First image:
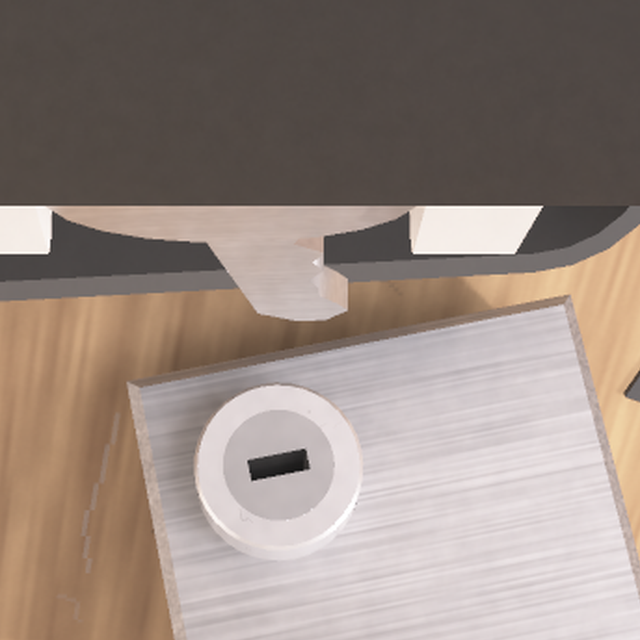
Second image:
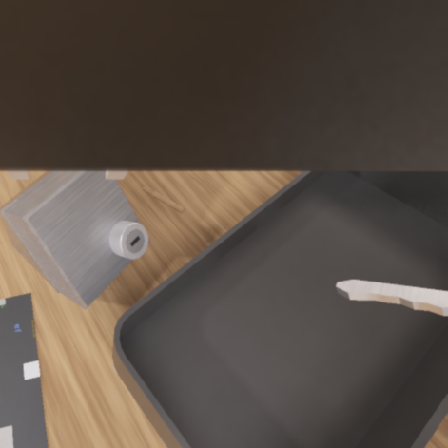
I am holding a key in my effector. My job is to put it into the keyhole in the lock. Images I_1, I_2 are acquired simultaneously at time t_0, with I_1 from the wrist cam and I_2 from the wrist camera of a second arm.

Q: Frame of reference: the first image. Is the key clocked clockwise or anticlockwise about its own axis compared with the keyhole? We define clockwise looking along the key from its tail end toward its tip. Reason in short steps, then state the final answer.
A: Across its tip, its midline runs from x=296, y=305 to x=325, y=304
Matched to the keyhole, that would run from x=297, y=308 to x=324, y=301
So it's rolled about 11° clockwise
Final answer: Clockwise

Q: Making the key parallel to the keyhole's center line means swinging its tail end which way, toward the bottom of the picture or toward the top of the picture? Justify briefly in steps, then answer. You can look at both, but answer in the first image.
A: Tip at x=311, y=305
20 mm back along its center line: x=270, y=235
If it were straight, that would be at x=320, y=220
The difference has a component of 13.0 px toward the bottom of the picture
At about 16.54 px/mm, that's 13.0 / 16.54 = 0.8 mm
Its tail end leans asin(0.8 / 20) = 2° that way, so its tip points toward the top of the picture
Final answer: Up

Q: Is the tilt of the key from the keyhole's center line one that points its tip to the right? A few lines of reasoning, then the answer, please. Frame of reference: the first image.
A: Tip at x=311, y=305
20 mm back along its center line: x=270, y=235
If it were straight, that would be at x=320, y=220
The difference has a component of 50.4 px to the left
At about 17.29 px/mm, that's 50.4 / 17.29 = 2.9 mm
Its tail end leans asin(2.9 / 20) = 8° that way, so its tip points to the right
Final answer: Yes

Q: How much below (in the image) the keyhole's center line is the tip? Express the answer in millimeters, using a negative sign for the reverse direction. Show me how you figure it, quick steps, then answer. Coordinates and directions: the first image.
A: Tip at x=311, y=305, keyhole at x=278, y=464
Gap along the axis ≈ 87.4 mm
Pushed straight in, it lands at x=289, y=498
Its miss has a component of 33.6 px toward the bottom of the picture
Scale that way ≈ 9.01 px/mm
Offset = 33.6 / 9.01 = 3.7 mm
Final answer: 3.7
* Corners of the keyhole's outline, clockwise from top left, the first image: x=247, y=460, x=305, y=448, x=310, y=469, x=251, y=481
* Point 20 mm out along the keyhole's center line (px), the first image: x=281, y=431
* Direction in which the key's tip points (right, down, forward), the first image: [0.16, 0.26, 0.95]
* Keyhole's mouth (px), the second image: x=135, y=241
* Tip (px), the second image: x=337, y=287
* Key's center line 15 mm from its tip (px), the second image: x=415, y=299
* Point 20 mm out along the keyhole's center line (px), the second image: x=164, y=248
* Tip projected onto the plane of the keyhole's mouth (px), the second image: x=131, y=235

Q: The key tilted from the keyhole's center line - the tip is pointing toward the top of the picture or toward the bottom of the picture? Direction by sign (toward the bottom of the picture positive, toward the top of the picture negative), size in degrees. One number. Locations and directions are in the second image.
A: 7
